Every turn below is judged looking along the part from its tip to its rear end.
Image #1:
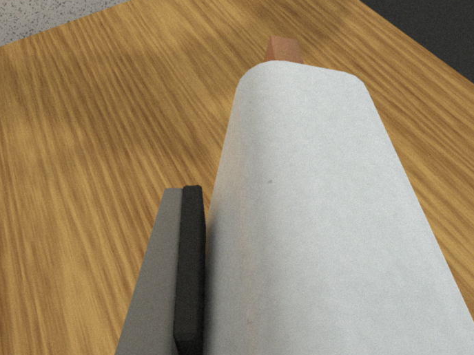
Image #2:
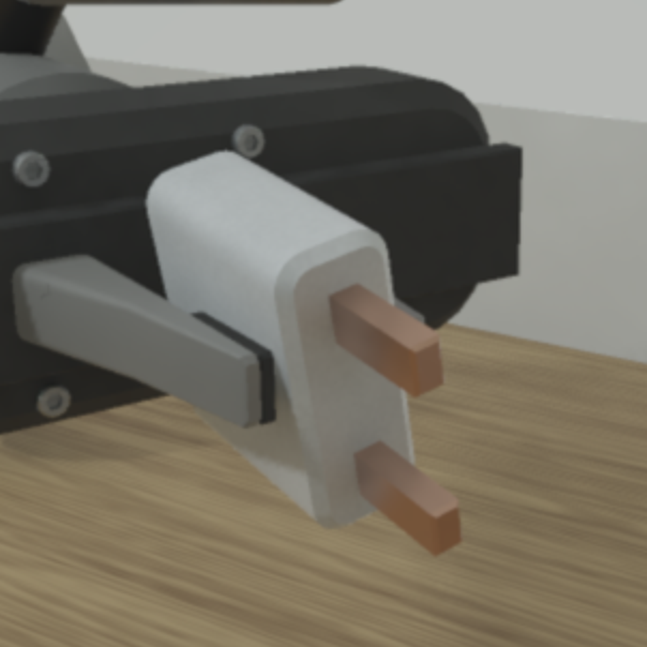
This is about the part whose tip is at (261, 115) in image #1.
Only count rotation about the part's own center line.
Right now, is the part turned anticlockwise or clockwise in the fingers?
anticlockwise

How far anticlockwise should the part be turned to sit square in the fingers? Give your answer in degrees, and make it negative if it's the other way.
-12
